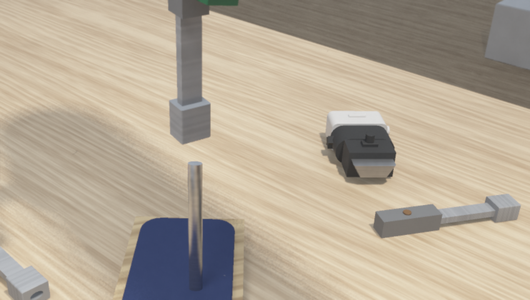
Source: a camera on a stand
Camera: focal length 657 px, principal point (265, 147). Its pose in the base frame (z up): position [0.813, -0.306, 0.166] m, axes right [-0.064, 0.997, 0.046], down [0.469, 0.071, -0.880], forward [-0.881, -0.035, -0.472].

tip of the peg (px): (195, 163)
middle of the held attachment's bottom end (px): (190, 135)
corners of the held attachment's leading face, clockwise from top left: (169, 134), (198, 126), (211, 137), (182, 145)
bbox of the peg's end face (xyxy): [187, 161, 202, 165]
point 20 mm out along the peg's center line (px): (194, 111)
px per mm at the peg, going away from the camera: 1.4
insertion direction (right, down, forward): [-0.05, 0.88, 0.47]
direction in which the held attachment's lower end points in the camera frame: [-0.05, 0.87, 0.50]
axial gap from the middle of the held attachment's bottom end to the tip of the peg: 10.4 mm
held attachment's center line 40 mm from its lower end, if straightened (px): (189, 22)
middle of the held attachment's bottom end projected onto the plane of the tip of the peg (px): (190, 162)
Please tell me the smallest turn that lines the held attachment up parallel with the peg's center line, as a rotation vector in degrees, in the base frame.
[0, -2, 0]
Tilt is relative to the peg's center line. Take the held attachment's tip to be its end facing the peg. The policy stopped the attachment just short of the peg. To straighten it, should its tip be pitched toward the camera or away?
Its tip should be pitched toward the camera.
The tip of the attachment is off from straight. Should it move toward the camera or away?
toward
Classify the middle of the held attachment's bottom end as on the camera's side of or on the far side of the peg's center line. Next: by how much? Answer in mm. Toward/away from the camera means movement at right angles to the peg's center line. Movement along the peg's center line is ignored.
far side, 0.9 mm
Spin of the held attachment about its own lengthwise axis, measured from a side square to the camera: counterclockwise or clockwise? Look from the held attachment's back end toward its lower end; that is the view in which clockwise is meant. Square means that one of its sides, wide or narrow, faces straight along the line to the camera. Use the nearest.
counterclockwise
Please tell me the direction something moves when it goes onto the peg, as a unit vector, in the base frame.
[0.00, 0.00, -1.00]
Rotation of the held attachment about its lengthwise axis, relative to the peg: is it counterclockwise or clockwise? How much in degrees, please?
counterclockwise, 34°
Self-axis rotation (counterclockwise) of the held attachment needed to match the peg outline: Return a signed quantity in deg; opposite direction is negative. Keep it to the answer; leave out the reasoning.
-34
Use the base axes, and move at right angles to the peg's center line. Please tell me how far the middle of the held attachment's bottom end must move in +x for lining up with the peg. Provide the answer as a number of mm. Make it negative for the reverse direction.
+0.6
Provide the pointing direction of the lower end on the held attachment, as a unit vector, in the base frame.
[-0.03, 0.00, -1.00]
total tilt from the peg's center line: 2°
